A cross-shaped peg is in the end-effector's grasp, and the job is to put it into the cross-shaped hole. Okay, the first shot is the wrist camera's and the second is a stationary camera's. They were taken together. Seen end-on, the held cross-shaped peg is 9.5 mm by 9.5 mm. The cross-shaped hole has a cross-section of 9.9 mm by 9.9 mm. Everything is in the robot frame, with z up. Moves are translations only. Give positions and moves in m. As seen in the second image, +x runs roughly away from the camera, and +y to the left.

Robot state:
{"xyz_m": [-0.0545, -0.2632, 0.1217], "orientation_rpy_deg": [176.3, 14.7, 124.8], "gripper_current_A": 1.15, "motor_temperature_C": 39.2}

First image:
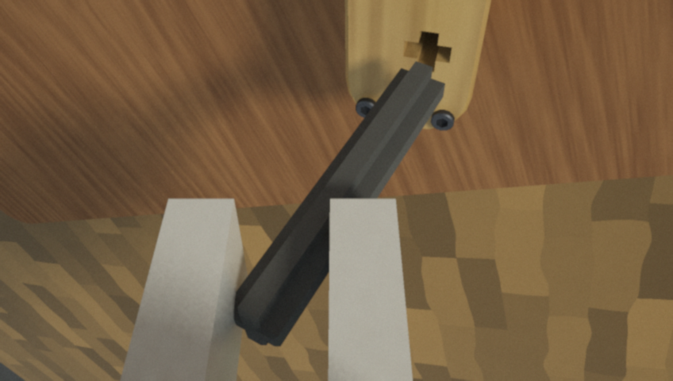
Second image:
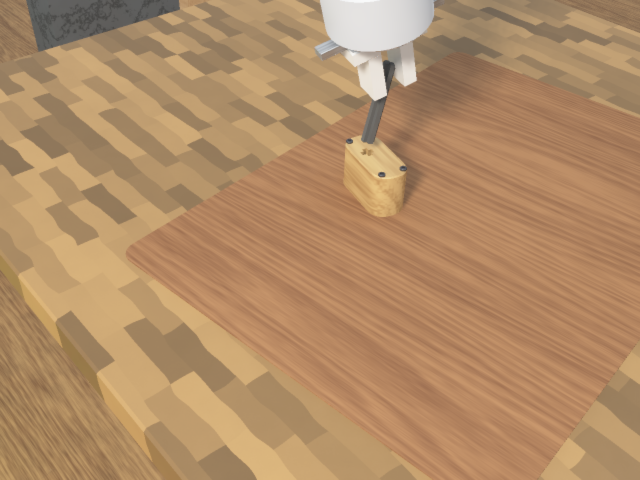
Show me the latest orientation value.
[176.3, 14.7, 124.8]

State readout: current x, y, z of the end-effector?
[-0.0545, -0.2632, 0.1217]
